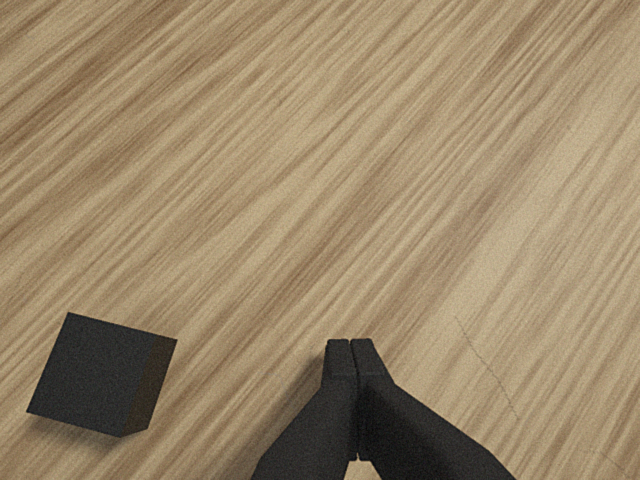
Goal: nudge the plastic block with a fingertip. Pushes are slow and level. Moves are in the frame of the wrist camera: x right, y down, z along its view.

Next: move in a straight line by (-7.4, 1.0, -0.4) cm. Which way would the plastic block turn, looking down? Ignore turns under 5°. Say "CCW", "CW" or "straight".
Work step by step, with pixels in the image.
The push goes from (349, 375) to (107, 410).
In the image, it goes mostly left.
The center of mass is at (109, 372). Projected to the push's height, it's at (114, 372).
The push's line passes below the center of mass.
Pushing left, below the center of mass, turns it clockwise.
Answer: CW

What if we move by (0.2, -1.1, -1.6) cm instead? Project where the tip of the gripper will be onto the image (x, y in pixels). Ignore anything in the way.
(363, 354)

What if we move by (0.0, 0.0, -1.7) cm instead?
(354, 395)
